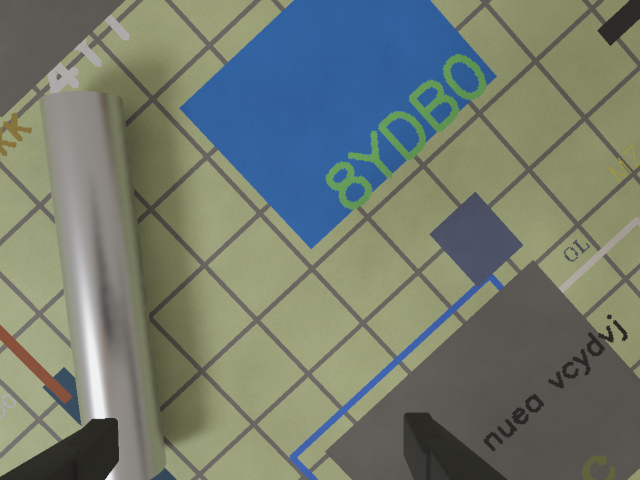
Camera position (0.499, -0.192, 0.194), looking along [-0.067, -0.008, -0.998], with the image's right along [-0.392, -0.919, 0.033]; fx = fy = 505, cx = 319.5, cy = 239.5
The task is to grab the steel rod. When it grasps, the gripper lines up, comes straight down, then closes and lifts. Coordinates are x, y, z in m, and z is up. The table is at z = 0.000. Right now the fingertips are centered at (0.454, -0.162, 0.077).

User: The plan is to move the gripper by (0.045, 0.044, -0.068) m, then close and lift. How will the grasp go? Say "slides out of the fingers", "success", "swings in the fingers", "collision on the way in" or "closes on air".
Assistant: success
